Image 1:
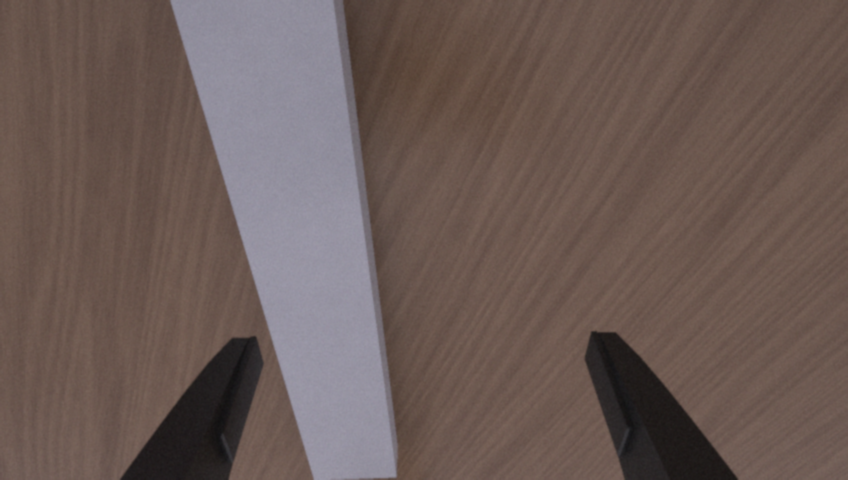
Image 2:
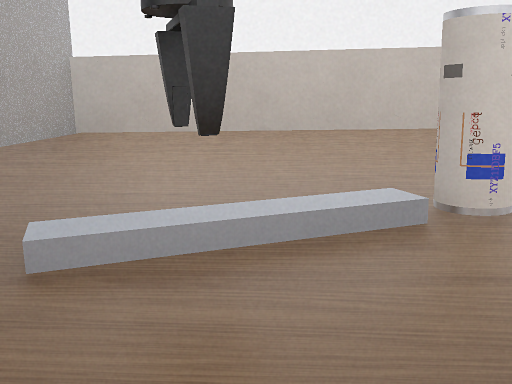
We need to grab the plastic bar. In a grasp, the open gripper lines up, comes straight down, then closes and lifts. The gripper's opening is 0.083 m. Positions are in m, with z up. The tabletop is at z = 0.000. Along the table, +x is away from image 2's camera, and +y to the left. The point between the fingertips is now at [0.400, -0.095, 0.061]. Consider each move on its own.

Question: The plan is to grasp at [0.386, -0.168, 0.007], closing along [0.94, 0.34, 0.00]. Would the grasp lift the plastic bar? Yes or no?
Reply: Yes

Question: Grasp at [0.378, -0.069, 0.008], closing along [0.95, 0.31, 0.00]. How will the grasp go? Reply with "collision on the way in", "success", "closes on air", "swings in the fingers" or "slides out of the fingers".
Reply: collision on the way in

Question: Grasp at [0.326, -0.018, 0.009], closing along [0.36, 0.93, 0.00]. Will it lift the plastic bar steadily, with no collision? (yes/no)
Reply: no

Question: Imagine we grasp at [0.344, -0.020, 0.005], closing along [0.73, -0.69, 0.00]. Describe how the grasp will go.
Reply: A finger catches its edge, and pushes it aside.

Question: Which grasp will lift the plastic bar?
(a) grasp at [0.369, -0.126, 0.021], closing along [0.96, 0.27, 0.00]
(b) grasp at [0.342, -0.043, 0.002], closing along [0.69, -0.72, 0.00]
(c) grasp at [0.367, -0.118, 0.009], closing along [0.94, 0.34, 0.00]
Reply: (c)

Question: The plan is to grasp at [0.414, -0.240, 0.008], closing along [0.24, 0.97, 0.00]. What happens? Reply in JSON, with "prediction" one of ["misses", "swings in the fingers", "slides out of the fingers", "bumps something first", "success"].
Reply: {"prediction": "bumps something first"}
